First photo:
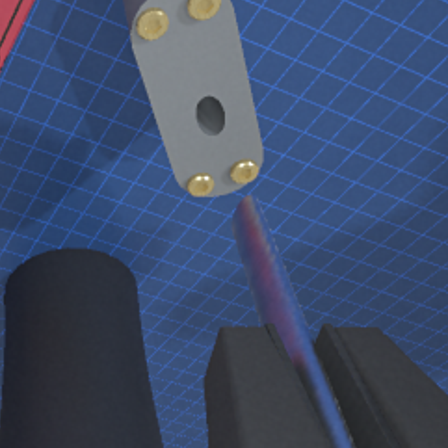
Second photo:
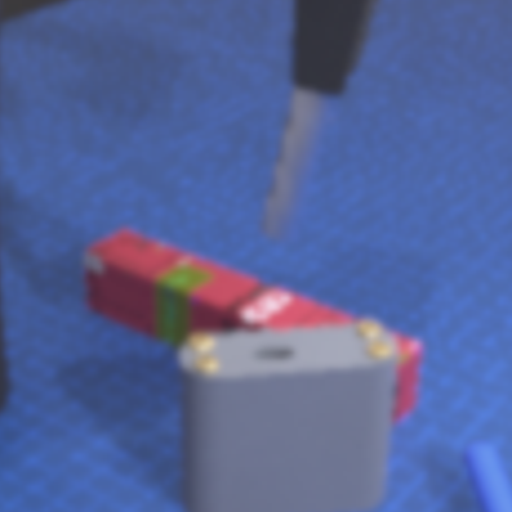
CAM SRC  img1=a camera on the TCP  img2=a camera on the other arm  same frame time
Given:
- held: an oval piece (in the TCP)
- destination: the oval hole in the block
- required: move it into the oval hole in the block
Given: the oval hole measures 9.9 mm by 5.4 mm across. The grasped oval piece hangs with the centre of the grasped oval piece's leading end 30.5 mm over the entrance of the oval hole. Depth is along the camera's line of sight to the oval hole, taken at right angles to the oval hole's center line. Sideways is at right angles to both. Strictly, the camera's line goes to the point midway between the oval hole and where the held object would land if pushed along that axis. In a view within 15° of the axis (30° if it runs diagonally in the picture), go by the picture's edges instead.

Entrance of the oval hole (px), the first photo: [210, 116]
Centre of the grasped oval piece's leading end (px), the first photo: [245, 217]
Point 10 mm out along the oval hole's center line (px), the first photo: [219, 146]
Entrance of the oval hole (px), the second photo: [272, 353]
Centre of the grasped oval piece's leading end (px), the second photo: [277, 235]
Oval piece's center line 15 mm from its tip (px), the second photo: [294, 172]
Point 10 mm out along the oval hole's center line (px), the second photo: [274, 315]
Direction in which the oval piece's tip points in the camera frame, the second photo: [-0.20, 0.85, 0.49]
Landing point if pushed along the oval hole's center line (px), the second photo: [273, 354]
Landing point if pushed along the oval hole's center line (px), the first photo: [213, 115]

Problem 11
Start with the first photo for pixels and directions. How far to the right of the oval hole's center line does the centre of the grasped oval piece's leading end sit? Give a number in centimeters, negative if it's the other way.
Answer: 0.06

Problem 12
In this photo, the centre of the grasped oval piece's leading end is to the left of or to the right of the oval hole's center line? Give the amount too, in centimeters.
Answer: 0.06 cm right

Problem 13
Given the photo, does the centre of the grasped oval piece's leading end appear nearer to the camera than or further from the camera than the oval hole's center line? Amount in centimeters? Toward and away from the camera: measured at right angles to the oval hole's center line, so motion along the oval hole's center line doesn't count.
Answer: 0.00 cm

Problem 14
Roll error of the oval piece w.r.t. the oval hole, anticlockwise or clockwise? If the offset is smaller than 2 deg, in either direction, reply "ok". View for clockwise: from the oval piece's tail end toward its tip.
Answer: Clockwise

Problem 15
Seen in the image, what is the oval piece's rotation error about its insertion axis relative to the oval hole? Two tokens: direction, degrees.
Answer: clockwise 25

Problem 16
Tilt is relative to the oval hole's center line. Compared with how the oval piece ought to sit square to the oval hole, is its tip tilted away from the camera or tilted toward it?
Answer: Away from the camera

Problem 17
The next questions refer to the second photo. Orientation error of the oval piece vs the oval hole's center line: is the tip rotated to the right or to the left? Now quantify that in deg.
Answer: 12 deg left
